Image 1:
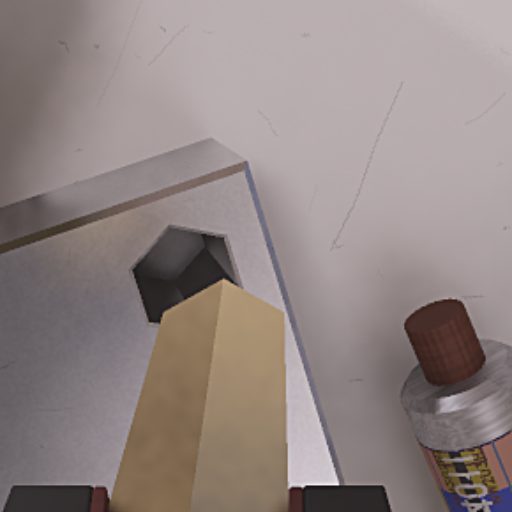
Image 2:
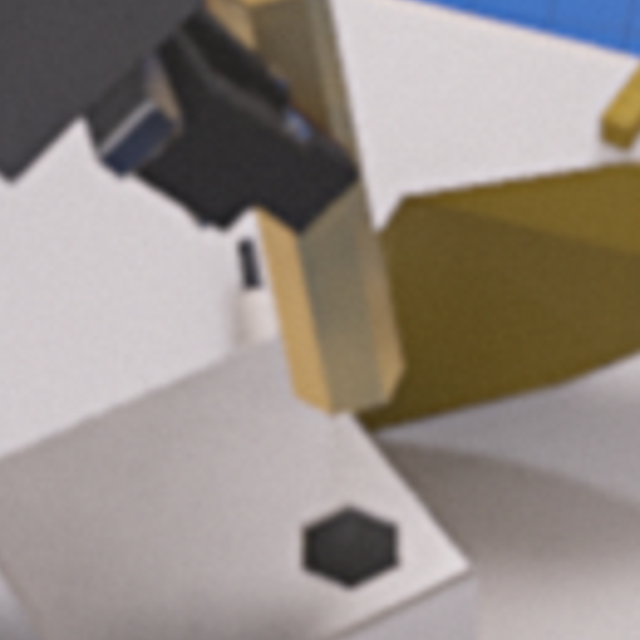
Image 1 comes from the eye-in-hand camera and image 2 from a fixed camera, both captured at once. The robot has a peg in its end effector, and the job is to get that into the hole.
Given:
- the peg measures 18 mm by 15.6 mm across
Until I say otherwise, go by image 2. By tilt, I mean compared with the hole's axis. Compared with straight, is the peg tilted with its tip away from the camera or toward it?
It's tilted with its tip toward the camera.
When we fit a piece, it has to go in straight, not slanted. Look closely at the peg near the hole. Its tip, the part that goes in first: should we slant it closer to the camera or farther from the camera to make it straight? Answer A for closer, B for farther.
B
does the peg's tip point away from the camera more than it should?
no
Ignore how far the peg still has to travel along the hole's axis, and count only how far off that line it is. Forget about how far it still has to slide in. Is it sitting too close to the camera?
No
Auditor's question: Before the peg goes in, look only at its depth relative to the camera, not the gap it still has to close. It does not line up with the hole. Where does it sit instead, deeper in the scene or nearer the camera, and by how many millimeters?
Deeper in the scene, 1.3 mm
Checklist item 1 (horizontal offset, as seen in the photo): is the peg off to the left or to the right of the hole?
Right
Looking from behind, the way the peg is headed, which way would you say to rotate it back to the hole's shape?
Counterclockwise.
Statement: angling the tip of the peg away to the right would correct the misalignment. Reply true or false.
false
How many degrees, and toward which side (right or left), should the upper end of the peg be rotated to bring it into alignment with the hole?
7° to the right
